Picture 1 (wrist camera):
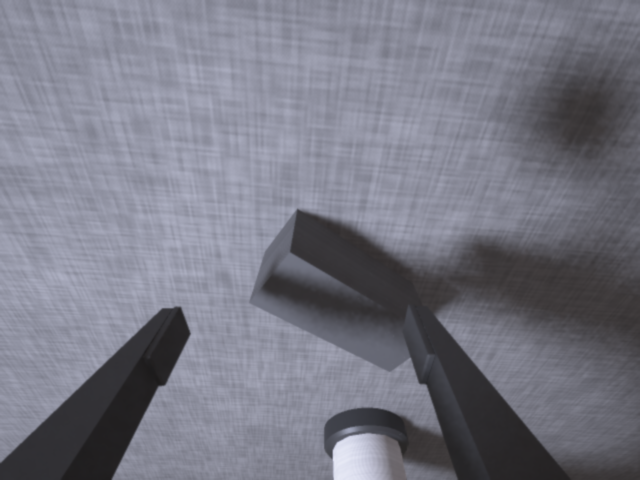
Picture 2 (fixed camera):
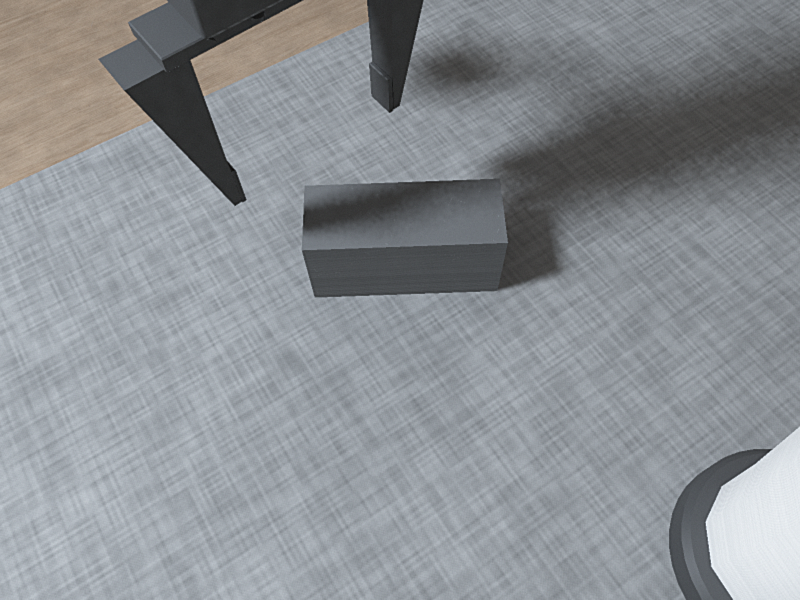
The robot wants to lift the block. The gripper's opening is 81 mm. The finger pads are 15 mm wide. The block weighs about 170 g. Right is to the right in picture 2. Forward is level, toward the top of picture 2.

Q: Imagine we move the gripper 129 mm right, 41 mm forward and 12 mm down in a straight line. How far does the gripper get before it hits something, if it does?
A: All the way
